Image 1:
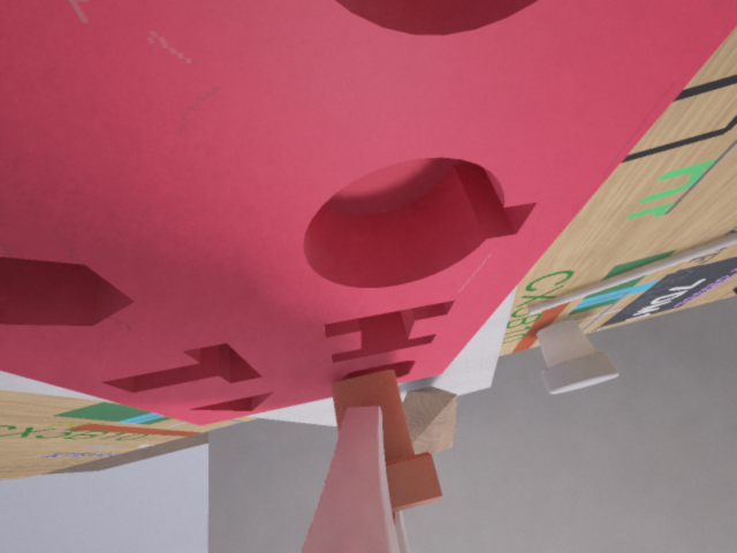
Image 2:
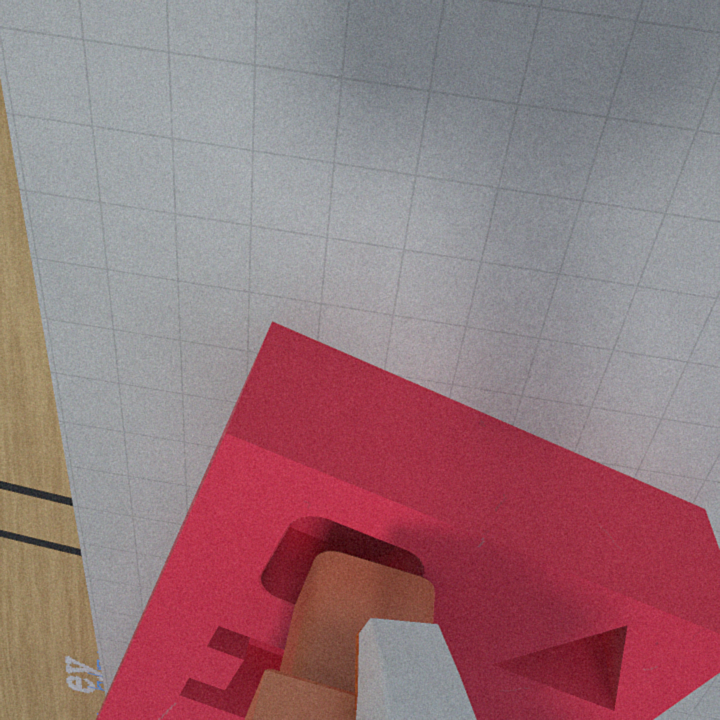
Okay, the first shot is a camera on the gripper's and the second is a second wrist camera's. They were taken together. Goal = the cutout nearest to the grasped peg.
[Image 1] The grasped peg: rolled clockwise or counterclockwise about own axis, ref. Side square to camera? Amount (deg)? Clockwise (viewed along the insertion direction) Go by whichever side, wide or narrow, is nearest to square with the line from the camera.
4° counterclockwise

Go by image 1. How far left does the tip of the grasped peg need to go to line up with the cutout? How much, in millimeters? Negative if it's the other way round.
-5.3

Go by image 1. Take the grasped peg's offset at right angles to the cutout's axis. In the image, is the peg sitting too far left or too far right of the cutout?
Left

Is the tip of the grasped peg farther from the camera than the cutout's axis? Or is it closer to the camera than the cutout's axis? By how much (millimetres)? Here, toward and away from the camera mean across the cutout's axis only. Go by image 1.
2.0 mm closer

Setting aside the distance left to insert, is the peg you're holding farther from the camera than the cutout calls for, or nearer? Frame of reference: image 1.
Nearer

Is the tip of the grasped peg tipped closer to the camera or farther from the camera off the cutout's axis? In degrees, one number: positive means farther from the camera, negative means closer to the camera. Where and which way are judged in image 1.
0

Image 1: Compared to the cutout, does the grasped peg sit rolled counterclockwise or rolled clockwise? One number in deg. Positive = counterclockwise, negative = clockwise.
7

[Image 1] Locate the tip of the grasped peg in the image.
(364, 382)

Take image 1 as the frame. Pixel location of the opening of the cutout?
(378, 375)

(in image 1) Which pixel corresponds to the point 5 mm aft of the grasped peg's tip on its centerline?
(367, 397)

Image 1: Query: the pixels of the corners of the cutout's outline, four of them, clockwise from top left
(343, 373), (416, 358), (407, 376), (346, 389)

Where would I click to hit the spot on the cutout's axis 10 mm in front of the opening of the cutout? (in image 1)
(385, 404)

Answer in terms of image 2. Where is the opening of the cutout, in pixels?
(339, 576)

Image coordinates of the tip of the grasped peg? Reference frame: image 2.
(362, 601)

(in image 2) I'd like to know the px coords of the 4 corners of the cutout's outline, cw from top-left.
(299, 509), (433, 562), (373, 635), (252, 590)

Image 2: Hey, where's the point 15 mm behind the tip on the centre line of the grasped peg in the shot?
(351, 679)

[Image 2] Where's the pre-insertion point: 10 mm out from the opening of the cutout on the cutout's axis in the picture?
(330, 625)

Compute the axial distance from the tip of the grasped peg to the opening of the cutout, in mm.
1.9

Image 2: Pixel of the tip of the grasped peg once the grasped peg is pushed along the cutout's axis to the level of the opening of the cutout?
(363, 592)

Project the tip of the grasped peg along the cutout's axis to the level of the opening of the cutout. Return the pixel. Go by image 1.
(363, 377)

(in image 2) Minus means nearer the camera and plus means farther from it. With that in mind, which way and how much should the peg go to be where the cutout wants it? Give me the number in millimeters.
-3.2 mm

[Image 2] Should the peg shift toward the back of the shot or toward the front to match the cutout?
Toward the front
